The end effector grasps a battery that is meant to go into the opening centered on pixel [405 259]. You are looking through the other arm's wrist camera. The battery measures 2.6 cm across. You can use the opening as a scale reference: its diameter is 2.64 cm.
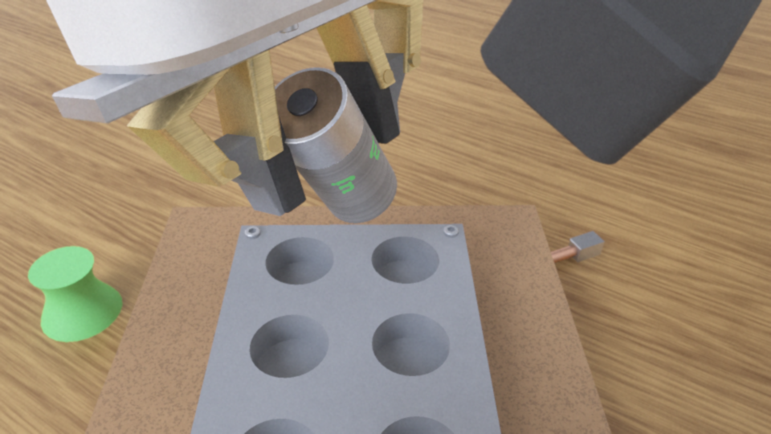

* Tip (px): (361, 190)
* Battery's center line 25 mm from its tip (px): (335, 151)
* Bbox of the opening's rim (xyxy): [371, 236, 439, 283]
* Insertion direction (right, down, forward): [-0.02, 0.76, 0.65]
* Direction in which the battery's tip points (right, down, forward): [0.29, 0.44, 0.85]
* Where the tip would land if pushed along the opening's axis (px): (363, 262)
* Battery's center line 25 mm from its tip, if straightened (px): (360, 128)
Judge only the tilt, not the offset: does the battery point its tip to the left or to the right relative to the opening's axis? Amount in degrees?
17° right
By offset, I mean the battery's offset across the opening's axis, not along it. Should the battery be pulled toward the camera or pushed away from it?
pushed
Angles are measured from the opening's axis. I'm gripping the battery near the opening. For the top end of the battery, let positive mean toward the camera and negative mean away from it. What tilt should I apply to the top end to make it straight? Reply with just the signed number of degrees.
-22
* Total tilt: 28°
